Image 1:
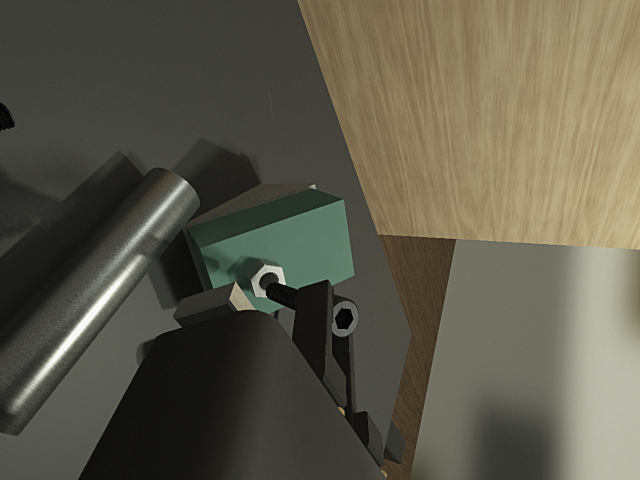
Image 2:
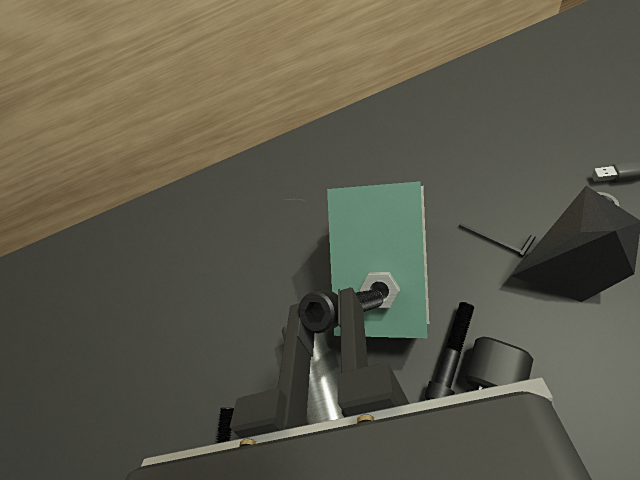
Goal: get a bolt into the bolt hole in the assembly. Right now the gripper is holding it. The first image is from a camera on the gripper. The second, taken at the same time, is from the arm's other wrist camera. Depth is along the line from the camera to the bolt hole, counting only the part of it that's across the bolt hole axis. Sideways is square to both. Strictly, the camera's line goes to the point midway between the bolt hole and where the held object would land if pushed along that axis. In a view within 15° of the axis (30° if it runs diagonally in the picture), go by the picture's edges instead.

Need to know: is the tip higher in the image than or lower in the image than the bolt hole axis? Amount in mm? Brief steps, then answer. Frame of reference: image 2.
Tip at (375, 298), bolt hole at (379, 291)
Gap along the axis ≈ 12.5 mm
Pushed straight in, it lands at (377, 294)
Its miss has a component of 3.6 px toward the bottom of the picture
Scale that way ≈ 1.75 px/mm
Offset = 3.6 / 1.75 = 2.1 mm
Final answer: Lower, 2.1 mm

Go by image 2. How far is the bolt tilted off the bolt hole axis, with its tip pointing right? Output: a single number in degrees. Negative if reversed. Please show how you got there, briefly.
Tip at (375, 298)
50 mm back along its center line: (333, 308)
If it were straight, that would be at (360, 321)
The difference has a component of 28.4 px left
At about 2.43 px/mm, that's 28.4 / 2.43 = 11.7 mm
Its rear end leans asin(11.7 / 50) = 14° that way, so its tip points right
Final answer: 14

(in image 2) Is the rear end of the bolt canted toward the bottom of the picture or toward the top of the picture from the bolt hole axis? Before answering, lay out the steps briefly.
Tip at (375, 298)
50 mm back along its center line: (333, 308)
If it were straight, that would be at (360, 321)
The difference has a component of 10.9 px toward the top of the picture
At about 2.45 px/mm, that's 10.9 / 2.45 = 4.4 mm
Its rear end leans asin(4.4 / 50) = 5° that way, so its tip points toward the bottom of the picture
Final answer: Up

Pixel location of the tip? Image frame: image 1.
(273, 290)

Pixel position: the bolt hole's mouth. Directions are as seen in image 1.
(268, 282)

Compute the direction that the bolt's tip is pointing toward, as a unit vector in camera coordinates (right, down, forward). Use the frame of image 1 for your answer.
[-0.52, -0.04, 0.85]

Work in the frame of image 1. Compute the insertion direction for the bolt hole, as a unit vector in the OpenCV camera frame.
[-0.48, -0.29, 0.83]

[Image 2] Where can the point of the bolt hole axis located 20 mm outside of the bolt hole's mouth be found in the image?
(375, 297)

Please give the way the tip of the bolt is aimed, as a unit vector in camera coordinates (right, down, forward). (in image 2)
[0.48, 0.06, 0.88]

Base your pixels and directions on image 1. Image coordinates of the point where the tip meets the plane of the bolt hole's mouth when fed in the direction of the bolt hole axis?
(265, 282)

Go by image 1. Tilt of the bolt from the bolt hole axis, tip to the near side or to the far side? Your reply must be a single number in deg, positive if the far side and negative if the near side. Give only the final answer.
10

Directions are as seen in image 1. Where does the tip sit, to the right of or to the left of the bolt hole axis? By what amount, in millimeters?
Left, 1.4 mm

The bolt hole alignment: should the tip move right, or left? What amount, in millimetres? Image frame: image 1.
Right, 1.4 mm
